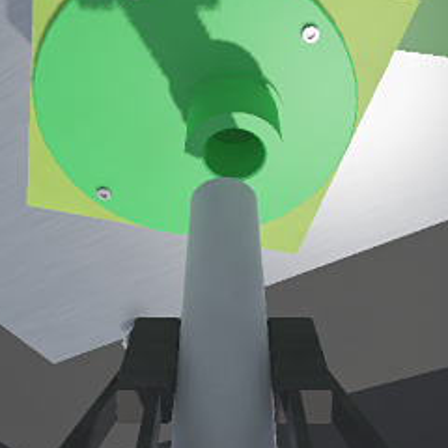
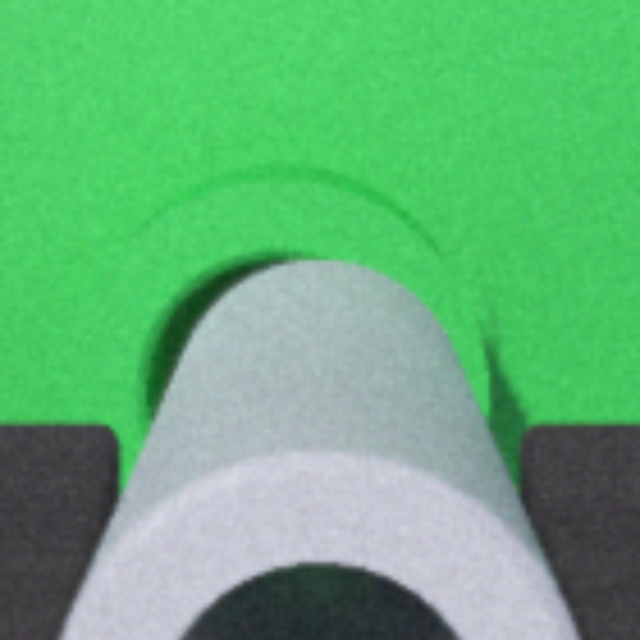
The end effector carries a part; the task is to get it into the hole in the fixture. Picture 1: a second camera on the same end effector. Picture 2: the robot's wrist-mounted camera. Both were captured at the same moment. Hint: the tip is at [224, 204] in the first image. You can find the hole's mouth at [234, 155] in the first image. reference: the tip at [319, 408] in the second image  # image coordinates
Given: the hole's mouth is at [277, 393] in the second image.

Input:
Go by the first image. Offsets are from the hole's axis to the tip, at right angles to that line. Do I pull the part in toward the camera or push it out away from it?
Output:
Pull it in toward the camera, 2.0 mm.
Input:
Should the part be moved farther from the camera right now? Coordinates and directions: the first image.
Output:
No
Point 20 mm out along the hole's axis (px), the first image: [235, 195]
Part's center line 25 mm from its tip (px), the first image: [224, 267]
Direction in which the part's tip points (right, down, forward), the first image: [0.00, -0.63, 0.78]
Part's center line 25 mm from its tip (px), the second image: [319, 474]
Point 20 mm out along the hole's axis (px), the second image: [272, 435]
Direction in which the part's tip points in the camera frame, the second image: [0.00, 0.09, 1.00]
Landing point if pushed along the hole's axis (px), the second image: [319, 365]
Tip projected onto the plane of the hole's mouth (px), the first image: [224, 160]
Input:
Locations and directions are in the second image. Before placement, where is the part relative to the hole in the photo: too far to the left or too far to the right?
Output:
It's too far to the right.
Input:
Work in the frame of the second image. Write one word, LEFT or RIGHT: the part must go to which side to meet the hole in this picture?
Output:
LEFT
